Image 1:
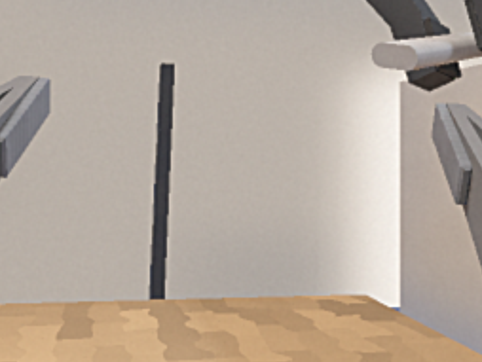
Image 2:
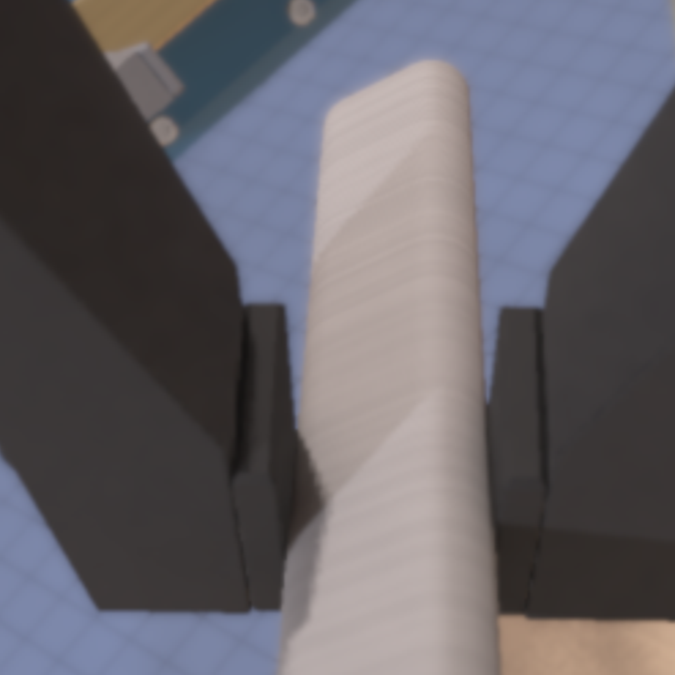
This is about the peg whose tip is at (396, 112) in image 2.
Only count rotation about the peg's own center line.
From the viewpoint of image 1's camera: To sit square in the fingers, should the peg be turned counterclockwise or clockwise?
counterclockwise
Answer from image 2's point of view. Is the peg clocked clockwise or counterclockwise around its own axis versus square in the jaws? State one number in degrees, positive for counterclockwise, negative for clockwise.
30
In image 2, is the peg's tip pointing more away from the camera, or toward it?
away
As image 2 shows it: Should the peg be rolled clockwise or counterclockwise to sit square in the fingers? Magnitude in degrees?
30° clockwise
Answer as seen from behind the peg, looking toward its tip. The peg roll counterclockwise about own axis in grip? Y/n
yes
